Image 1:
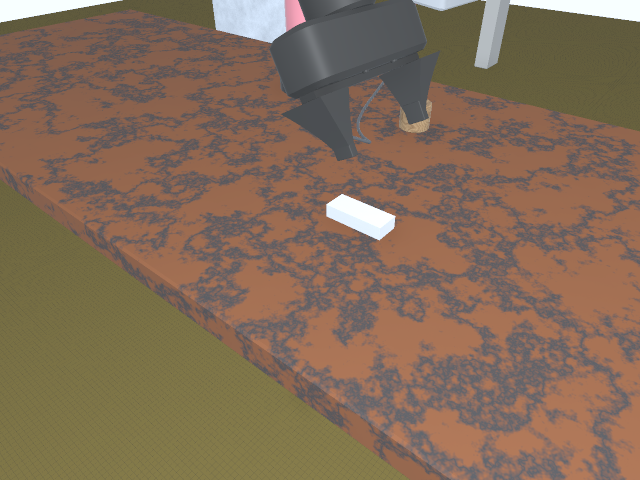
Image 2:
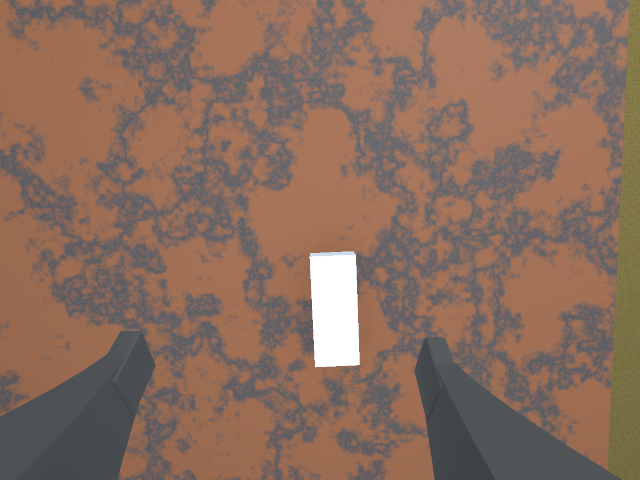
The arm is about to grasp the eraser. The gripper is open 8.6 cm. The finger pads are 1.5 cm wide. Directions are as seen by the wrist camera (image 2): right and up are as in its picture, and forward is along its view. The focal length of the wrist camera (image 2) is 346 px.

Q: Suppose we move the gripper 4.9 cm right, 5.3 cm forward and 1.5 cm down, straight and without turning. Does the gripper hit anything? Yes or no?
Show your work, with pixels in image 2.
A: Path of the gripper's tip: (285, 351) to (399, 348)
Height above the table: 7.5 cm to 2.5 cm
Nothing is in the way.
Answer: No
